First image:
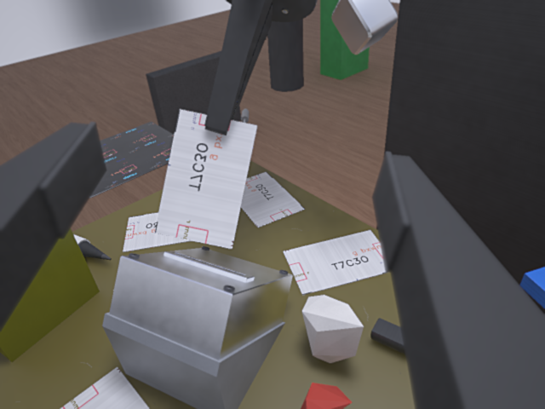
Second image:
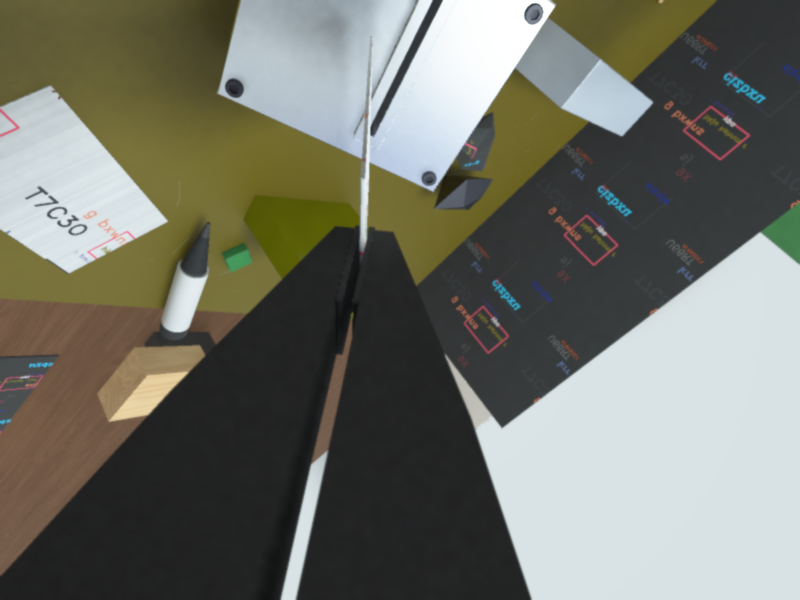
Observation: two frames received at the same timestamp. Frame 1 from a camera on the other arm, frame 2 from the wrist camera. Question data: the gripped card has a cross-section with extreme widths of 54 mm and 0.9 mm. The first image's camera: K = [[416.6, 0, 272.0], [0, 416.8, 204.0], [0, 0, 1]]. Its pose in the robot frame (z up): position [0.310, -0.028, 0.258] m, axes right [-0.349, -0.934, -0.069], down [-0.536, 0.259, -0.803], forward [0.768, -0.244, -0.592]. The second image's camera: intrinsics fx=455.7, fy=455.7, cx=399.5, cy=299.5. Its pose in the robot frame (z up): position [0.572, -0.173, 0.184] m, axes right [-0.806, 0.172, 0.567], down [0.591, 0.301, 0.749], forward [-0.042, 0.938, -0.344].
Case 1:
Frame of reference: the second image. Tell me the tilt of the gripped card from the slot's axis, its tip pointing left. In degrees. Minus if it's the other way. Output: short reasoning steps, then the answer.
Tip at (369, 119)
50 mm back along its center line: (365, 196)
If it were straight, that would be at (368, 195)
The difference has a component of 3.3 px left
At about 3.53 px/mm, that's 3.3 / 3.53 = 0.9 mm
Its back end leans asin(0.9 / 50) = 1° that way, so its tip points right
Answer: -1
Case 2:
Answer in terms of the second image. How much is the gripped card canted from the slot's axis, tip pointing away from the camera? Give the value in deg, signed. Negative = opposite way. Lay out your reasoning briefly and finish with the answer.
If it were straight, the gripped card would be seen about 24° from end-on
It's seen about 24° from end-on
Its back end leans 24 - 24 = 0°
Answer: 0
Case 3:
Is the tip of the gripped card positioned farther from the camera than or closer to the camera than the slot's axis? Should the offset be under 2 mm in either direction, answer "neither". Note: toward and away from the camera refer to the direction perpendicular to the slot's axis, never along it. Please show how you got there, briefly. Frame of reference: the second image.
The second image: tip at (369, 119), slot at (403, 68)
The first image: tip at (193, 240), slot at (208, 263)
Let g be the gap along the axis, d the offset away from the second image's camera, and s the offset to the right in the second image
s ≈ -13.5 mm
In the second image it looks 14.1 mm out along the axis: 0.32 g + 0.94 d + 0.11 s = 14.1
In the first image it looks 13.2 mm out along the axis: 0.98 g - 0.21 s = 13.2
Solving: g = 10.6 mm, d = 13.0 mm
Answer: farther
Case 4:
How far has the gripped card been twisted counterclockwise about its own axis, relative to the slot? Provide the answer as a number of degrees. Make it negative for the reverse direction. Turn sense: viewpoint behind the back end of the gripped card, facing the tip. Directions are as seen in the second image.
24
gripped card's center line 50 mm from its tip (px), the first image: (207, 169)
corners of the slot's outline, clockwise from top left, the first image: (172, 252), (175, 252), (246, 275), (244, 275)
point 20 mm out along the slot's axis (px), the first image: (214, 234)
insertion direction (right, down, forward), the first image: [-0.21, 0.98, 0.05]
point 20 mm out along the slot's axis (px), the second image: (407, 89)
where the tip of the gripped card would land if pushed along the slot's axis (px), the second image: (369, 106)
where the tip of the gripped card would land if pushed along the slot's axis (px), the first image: (190, 255)
